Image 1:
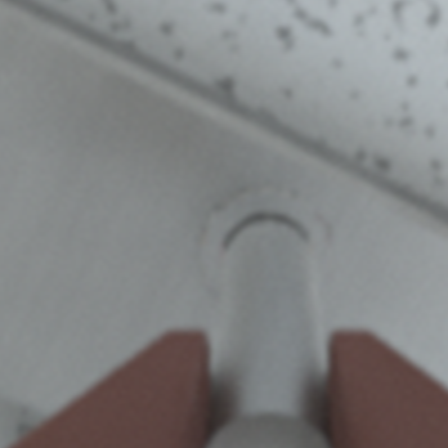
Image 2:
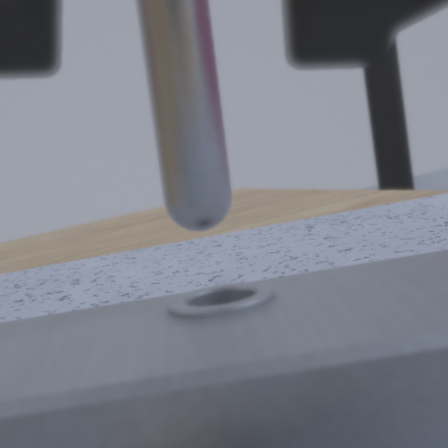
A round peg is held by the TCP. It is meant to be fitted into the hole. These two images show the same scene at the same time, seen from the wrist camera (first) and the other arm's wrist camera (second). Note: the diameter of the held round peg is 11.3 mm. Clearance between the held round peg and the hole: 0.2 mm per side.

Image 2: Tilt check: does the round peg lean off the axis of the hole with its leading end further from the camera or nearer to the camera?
further
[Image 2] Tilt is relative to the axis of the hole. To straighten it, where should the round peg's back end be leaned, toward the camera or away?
It should be leaned away from the camera.
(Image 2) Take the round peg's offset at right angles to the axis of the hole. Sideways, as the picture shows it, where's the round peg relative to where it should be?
Too far left
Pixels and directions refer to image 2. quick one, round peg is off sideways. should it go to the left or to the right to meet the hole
to the right
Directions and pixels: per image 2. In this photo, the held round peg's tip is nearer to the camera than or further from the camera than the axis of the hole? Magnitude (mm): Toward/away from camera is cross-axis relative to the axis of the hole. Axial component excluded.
further, 2.6 mm
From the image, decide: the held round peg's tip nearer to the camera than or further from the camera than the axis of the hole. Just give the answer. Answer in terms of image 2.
further
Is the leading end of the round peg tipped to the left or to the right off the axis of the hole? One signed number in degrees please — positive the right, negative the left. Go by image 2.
-2
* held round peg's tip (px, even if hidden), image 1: (268, 252)
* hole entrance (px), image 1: (266, 255)
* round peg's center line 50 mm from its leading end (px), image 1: (268, 424)
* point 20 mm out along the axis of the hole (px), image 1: (269, 291)
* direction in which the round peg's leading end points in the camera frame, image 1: [0.00, -0.36, 0.93]
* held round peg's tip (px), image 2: (202, 229)
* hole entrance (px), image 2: (220, 295)
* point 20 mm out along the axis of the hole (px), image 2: (201, 177)
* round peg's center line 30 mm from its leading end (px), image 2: (178, 46)
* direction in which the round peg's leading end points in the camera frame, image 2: [0.14, 0.96, 0.26]
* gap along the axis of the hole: 11.1 mm
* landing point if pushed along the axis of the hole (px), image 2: (212, 293)
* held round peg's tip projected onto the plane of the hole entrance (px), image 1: (267, 234)
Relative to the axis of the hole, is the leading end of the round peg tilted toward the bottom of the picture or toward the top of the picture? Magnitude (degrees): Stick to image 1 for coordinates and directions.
up, 6 deg
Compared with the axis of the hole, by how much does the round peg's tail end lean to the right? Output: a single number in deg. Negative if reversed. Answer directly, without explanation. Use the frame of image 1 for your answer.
-1
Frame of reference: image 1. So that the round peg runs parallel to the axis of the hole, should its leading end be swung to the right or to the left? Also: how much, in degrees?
left, 1 deg
